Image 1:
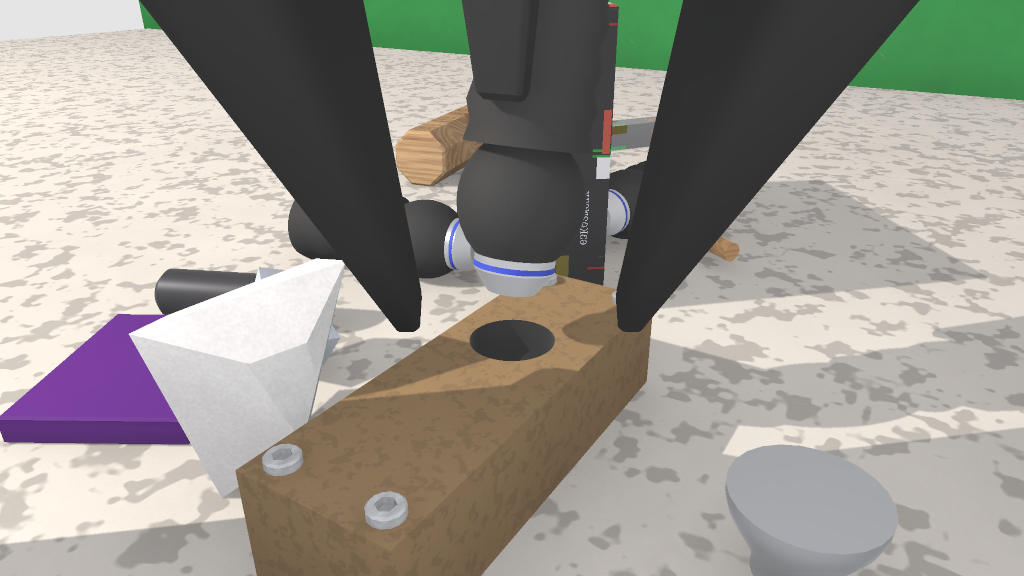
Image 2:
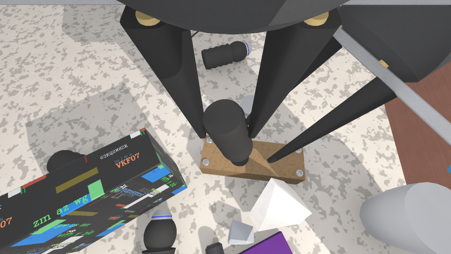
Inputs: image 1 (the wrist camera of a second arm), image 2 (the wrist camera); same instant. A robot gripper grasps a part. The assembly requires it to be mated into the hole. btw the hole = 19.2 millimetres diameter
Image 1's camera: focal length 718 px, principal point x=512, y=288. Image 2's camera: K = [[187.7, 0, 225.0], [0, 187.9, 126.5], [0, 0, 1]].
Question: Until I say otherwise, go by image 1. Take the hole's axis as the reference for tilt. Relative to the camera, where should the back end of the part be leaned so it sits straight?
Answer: Toward the camera

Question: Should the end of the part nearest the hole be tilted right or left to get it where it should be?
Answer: right

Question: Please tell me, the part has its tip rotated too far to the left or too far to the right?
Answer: Too far to the left.
